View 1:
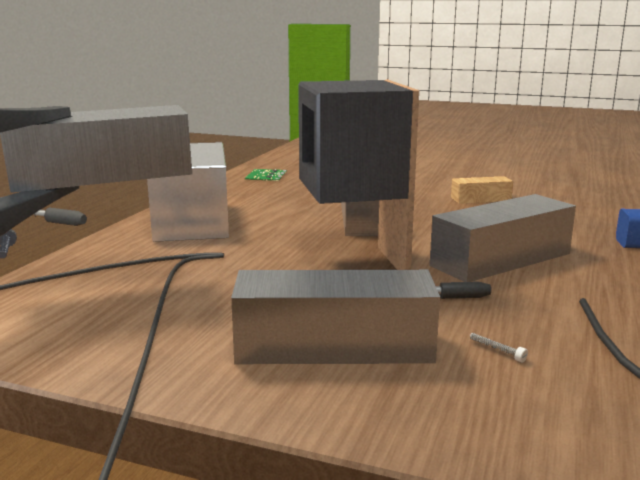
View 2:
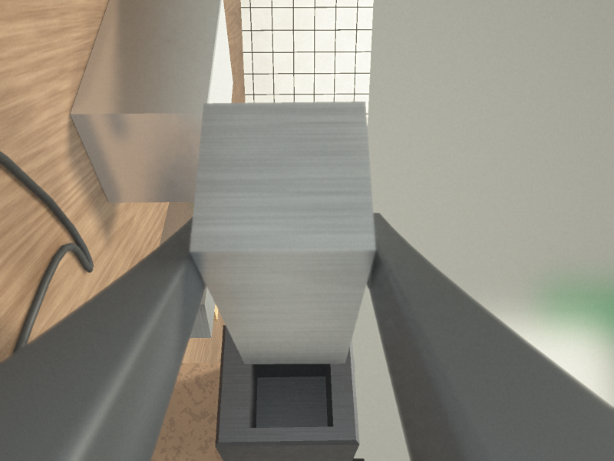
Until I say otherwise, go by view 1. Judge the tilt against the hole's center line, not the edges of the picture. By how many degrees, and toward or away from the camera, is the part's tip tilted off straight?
7 degrees, away from the camera.
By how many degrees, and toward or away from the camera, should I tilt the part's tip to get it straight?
7 degrees, toward the camera.
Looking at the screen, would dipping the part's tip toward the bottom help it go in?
Yes
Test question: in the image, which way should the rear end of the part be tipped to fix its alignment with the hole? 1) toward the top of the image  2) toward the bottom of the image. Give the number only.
1
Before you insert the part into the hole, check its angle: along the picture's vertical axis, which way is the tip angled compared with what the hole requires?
Up
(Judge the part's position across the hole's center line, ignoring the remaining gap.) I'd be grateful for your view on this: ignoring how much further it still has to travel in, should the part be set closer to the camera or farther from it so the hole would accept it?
closer
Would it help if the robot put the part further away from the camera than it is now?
No
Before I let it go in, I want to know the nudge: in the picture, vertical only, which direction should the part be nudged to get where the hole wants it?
Down
